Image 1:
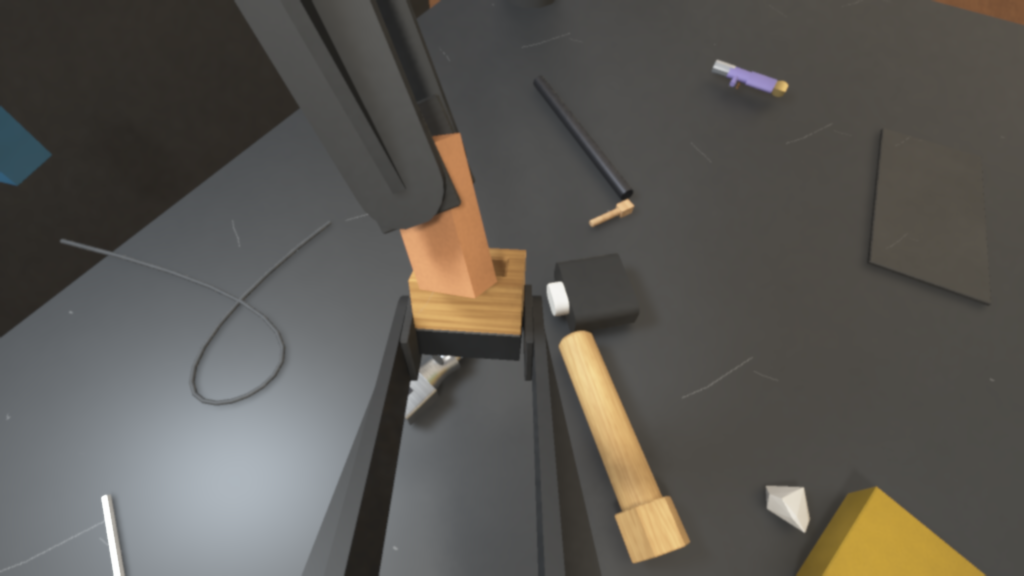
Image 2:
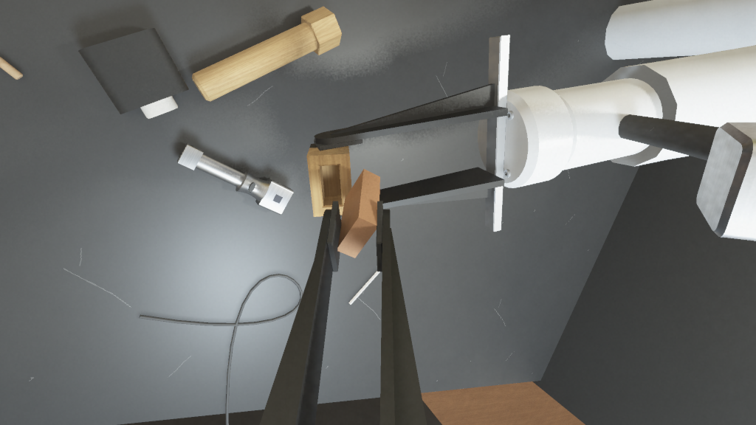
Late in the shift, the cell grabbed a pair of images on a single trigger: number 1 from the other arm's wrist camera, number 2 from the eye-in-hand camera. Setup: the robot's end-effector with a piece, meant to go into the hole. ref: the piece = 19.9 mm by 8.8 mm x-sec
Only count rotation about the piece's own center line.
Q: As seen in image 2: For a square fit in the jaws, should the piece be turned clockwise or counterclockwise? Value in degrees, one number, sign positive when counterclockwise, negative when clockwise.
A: +31

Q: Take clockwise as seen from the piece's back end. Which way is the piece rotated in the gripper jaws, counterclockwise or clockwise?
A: Clockwise
